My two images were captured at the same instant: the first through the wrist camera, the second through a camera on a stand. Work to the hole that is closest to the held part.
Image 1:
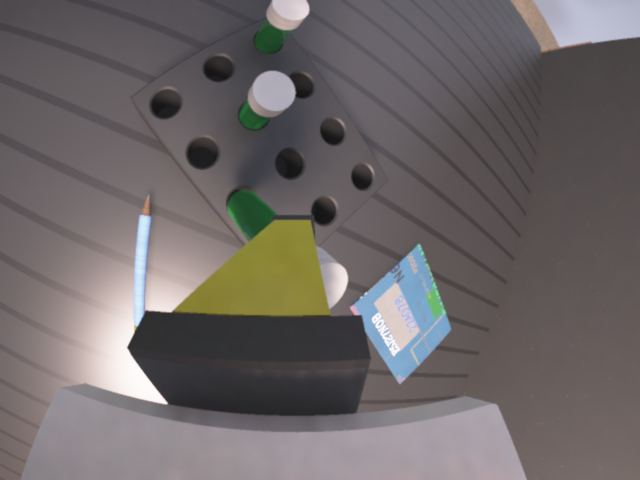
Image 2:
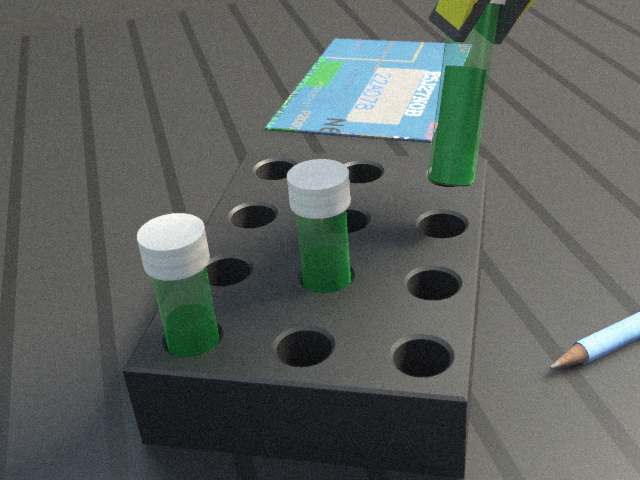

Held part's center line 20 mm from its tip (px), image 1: x=254, y=217
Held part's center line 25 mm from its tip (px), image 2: x=458, y=124
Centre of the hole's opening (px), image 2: x=441, y=223
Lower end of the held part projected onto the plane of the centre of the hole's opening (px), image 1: x=237, y=204
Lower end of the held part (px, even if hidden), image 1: x=243, y=204
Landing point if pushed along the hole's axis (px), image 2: x=449, y=226
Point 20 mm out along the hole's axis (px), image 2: x=442, y=185
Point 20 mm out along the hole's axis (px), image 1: x=248, y=203
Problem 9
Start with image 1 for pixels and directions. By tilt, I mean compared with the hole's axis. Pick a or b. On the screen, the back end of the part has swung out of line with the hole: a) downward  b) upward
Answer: a
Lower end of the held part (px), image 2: x=450, y=181
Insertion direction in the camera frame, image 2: [0.07, 0.83, 0.56]
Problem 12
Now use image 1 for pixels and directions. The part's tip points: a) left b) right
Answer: a
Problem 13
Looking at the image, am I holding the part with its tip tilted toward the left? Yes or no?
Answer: Yes
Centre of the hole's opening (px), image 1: x=243, y=202
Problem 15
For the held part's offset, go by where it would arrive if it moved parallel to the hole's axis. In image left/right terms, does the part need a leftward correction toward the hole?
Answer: No
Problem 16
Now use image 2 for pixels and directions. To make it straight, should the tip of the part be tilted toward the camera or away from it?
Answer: The tip should be tilted 20° away from the camera.
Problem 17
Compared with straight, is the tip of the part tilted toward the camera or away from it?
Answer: The tip is tilted 20° toward the camera.
